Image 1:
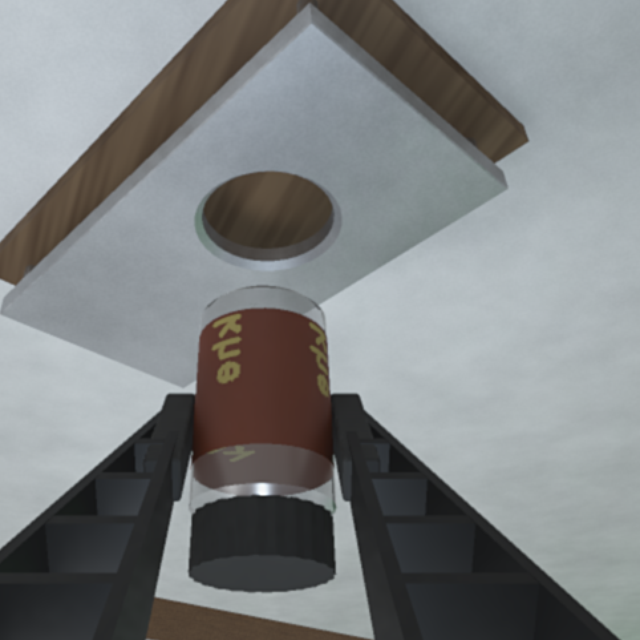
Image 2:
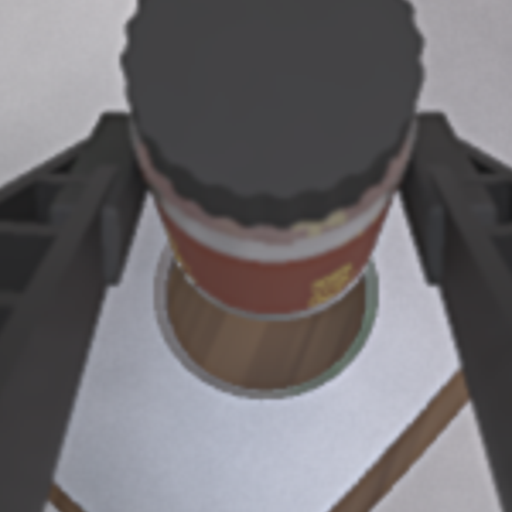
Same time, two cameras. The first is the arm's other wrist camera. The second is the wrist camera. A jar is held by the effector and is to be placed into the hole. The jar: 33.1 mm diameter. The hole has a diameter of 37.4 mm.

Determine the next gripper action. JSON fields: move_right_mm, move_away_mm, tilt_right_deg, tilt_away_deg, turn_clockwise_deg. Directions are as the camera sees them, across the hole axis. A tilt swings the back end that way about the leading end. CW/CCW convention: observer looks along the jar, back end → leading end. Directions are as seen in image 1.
{"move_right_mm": 1.9, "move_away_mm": -6.2, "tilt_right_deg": 1, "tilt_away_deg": -2, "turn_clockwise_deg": 0}
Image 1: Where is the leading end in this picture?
(263, 317)
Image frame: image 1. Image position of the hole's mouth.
(268, 224)
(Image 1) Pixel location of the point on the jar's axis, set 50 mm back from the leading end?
(262, 504)
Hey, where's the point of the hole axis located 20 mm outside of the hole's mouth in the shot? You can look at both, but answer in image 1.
(269, 281)
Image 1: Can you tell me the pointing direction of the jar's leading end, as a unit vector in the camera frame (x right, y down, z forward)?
[0.00, -0.81, 0.58]
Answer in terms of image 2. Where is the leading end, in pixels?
(273, 224)
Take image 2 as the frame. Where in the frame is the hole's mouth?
(265, 291)
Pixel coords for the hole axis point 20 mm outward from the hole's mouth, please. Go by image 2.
(262, 270)
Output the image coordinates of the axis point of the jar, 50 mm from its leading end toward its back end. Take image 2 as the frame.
(273, 108)
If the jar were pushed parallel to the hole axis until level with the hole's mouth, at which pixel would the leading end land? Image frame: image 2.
(275, 258)
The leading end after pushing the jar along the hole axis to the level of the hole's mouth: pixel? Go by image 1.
(262, 239)
